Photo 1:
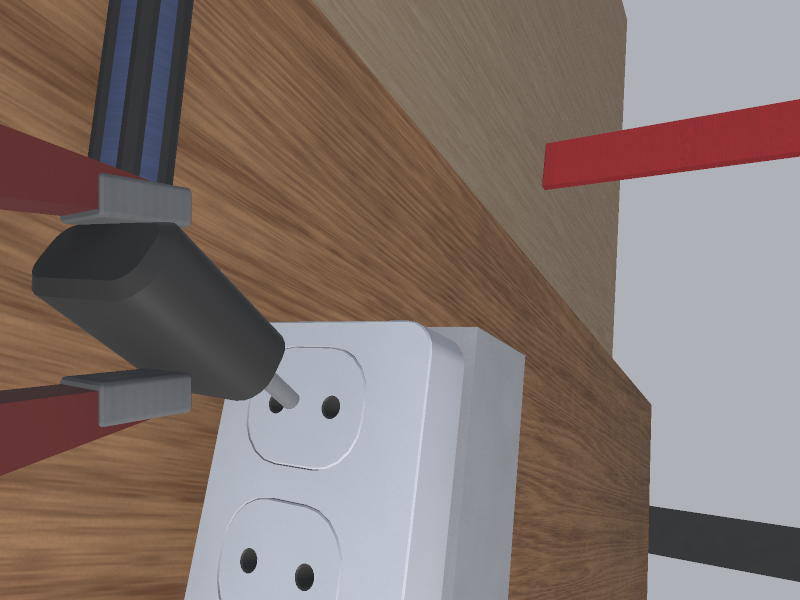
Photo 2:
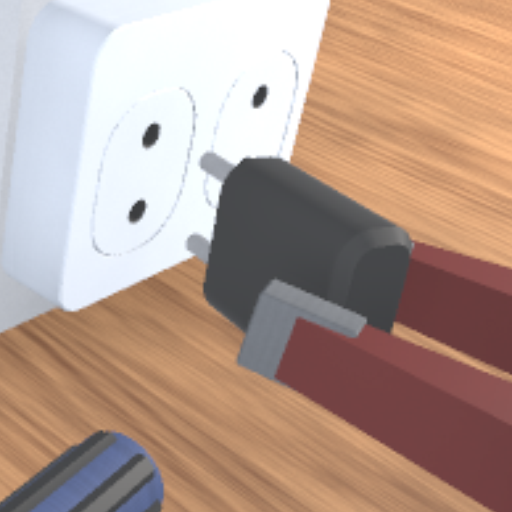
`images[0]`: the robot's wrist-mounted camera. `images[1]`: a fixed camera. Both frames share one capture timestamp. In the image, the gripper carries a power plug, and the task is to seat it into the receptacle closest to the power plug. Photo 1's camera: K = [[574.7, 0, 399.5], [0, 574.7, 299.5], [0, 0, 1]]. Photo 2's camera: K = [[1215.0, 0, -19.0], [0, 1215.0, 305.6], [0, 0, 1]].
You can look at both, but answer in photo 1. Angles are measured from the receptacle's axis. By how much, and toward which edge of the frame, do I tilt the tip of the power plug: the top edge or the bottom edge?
19.9° toward the top edge

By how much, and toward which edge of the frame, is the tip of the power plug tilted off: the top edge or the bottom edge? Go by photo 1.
19.9° toward the bottom edge

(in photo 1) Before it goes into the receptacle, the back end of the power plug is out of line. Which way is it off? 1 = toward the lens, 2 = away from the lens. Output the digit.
1

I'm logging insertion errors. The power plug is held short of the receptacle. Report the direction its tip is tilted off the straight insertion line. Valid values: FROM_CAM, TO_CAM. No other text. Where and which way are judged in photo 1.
FROM_CAM

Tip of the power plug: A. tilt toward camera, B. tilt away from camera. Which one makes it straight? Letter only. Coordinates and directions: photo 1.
A

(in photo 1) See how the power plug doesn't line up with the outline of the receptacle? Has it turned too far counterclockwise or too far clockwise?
clockwise

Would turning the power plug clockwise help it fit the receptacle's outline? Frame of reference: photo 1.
No.
